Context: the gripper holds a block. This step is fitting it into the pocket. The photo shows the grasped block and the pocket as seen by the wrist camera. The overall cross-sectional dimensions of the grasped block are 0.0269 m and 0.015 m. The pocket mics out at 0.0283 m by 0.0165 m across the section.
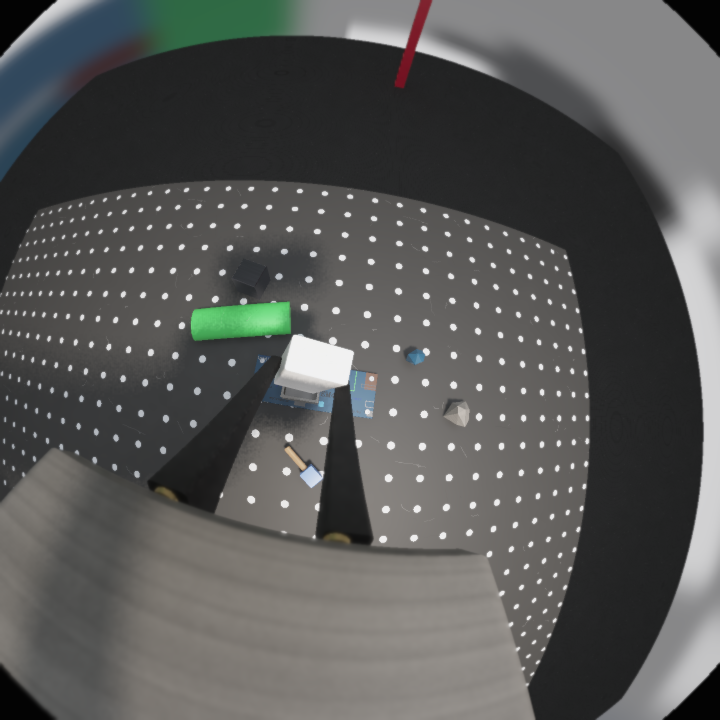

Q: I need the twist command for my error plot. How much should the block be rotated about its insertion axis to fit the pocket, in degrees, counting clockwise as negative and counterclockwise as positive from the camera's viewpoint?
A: 3°
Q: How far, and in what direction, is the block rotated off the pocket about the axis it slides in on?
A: 3 degrees clockwise
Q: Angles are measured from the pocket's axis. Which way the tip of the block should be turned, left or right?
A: It should be turned to the right.
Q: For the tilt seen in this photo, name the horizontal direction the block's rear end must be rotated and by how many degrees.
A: Left, 12°
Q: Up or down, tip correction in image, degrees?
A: Down 3°
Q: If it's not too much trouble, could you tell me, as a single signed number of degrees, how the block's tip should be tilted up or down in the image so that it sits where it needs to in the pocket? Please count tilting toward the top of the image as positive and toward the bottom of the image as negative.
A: -3°
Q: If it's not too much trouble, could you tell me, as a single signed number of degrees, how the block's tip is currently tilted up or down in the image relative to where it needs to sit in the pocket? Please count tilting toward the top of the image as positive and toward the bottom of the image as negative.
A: +3°
